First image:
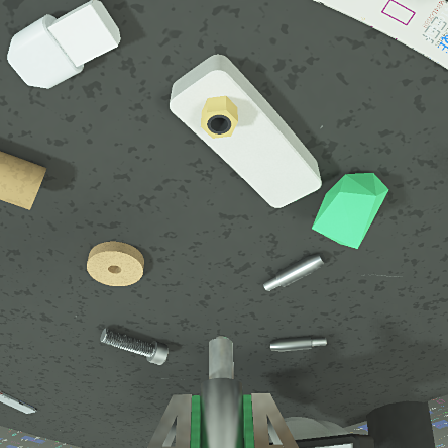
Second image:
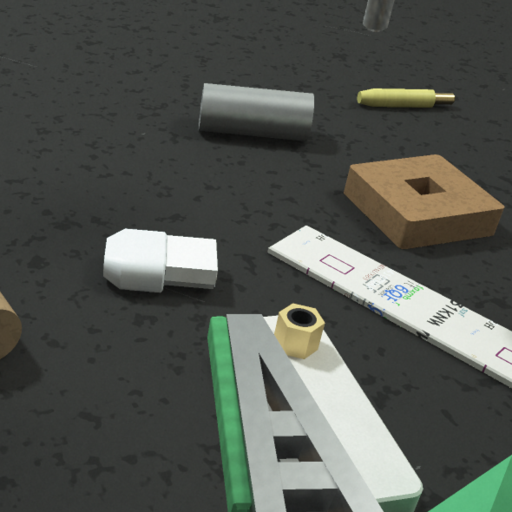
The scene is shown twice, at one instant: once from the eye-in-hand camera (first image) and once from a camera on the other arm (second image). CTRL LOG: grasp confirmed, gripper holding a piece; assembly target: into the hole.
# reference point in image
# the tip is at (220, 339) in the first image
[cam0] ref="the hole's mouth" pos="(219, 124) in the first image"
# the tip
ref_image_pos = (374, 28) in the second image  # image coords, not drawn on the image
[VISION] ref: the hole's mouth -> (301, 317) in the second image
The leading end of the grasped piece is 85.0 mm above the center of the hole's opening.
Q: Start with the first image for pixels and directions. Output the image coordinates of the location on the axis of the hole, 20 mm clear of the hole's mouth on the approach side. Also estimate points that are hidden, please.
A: (218, 159)
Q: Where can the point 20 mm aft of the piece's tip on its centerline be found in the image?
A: (222, 425)
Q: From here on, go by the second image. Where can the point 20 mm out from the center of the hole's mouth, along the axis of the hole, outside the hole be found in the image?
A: (315, 260)
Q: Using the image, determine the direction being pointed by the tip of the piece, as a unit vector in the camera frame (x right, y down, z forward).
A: [-0.03, 0.77, 0.64]
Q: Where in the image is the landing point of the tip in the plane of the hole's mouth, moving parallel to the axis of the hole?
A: (303, 318)
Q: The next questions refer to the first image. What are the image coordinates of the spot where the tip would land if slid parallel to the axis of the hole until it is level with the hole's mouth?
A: (221, 124)
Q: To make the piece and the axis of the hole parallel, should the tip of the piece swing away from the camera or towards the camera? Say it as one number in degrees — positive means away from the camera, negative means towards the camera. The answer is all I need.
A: 4
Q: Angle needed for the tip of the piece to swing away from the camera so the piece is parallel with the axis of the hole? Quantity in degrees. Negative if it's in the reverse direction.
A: 4
